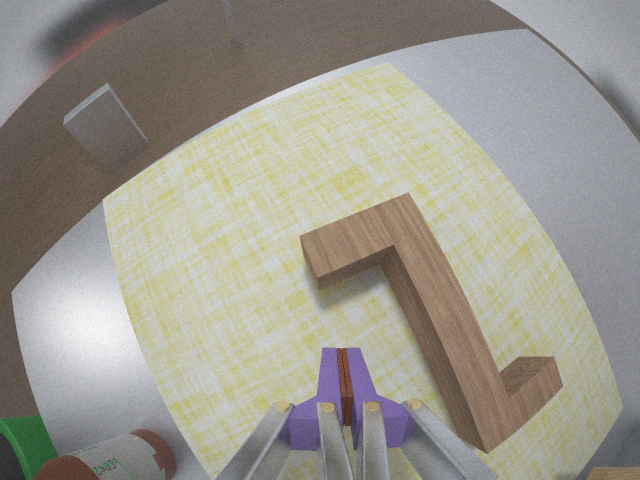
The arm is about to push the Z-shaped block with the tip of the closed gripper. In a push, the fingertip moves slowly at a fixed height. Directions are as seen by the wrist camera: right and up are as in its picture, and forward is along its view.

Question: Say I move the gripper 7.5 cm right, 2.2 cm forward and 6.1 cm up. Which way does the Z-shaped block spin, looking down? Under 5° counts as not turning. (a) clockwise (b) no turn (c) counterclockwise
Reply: a

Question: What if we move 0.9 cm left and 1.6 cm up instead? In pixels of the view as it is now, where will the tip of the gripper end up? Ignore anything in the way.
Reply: (323, 333)

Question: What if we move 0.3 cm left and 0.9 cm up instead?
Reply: (335, 346)

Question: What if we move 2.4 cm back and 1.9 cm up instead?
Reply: (345, 344)

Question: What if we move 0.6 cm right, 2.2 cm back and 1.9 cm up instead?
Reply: (359, 342)
